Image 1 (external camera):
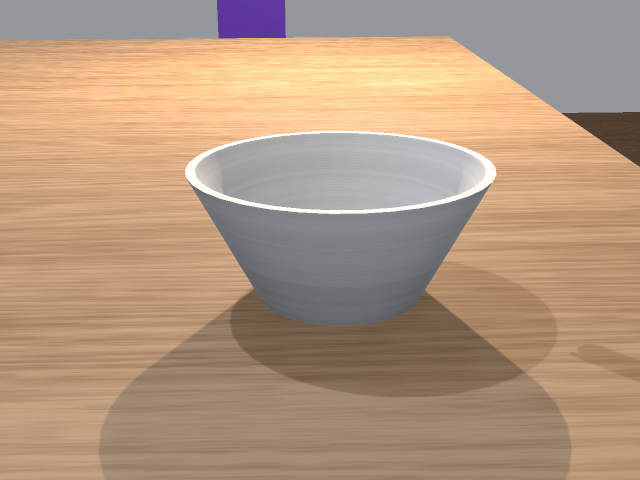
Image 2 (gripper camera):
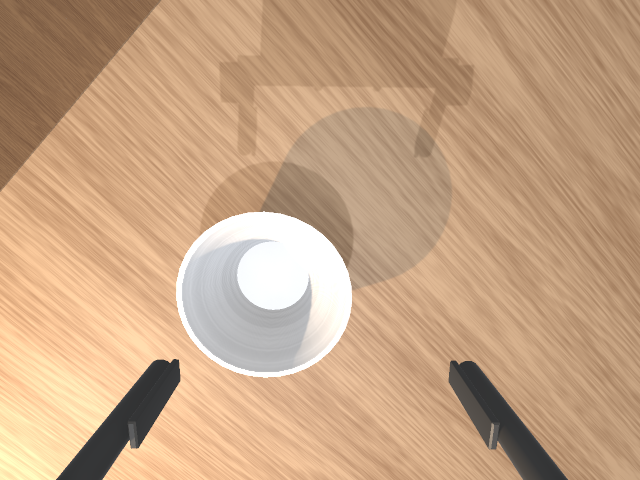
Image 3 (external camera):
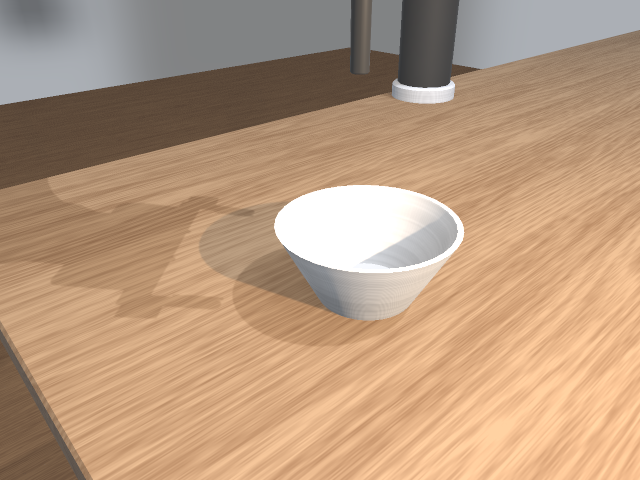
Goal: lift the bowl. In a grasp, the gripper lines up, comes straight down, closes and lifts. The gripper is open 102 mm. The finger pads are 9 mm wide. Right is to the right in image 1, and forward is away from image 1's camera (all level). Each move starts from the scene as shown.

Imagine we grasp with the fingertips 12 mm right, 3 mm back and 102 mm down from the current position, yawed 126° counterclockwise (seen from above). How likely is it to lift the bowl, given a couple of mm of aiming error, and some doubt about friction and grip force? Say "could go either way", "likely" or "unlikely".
could go either way

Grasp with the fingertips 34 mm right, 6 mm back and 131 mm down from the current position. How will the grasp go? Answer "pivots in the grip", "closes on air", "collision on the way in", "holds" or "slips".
collision on the way in

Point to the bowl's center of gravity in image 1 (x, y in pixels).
[339, 235]

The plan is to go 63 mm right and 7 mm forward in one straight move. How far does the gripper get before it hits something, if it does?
All the way

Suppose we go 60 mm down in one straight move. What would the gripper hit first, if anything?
Nothing
